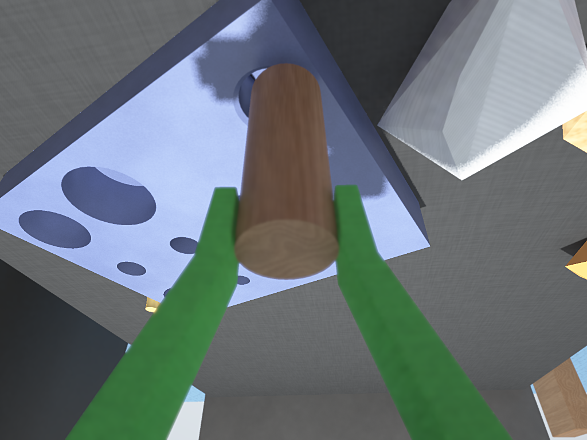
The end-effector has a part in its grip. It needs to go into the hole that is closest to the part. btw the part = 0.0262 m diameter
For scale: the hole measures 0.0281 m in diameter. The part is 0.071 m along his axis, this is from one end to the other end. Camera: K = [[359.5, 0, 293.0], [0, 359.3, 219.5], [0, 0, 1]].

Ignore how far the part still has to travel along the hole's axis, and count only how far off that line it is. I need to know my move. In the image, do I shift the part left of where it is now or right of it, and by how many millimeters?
Left of it, 5.2 mm
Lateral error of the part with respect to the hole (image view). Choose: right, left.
Right
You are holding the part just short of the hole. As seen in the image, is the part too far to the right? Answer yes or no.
Yes
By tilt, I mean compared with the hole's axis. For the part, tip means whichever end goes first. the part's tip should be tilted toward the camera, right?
yes
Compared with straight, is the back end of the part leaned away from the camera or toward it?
Toward the camera
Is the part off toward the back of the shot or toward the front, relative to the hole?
Toward the front
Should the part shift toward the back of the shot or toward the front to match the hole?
Toward the back
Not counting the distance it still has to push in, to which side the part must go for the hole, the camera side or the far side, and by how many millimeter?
To the far side, 8.4 mm.
